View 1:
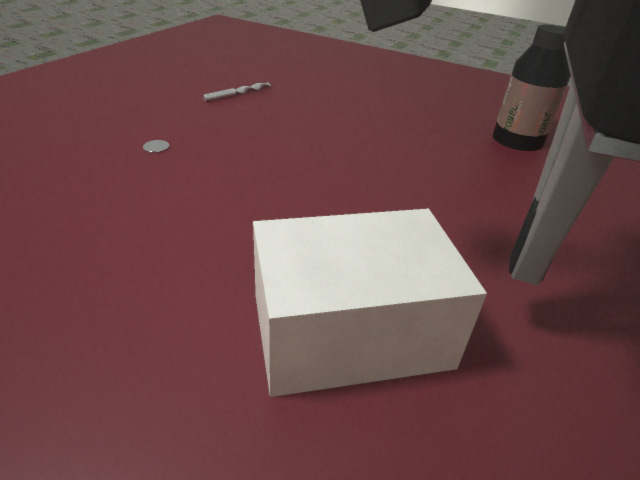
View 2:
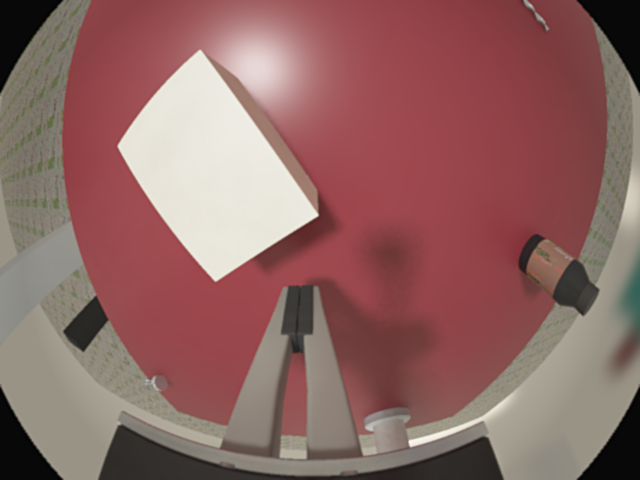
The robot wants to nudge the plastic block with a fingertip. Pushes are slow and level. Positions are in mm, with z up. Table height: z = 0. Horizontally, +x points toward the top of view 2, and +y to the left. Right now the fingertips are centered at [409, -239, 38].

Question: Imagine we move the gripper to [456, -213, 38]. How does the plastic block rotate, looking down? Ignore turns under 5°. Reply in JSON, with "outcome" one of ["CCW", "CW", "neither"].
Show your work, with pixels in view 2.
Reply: The push goes from [301, 295] to [247, 222].
In view 2, it goes mostly up.
The center of mass is at [220, 165]. Projected to the push's height, it's at [211, 167].
The push's line passes through the center of mass.
Pushing up, through the center of mass, slides it with almost no turn.
Answer: {"outcome": "neither"}
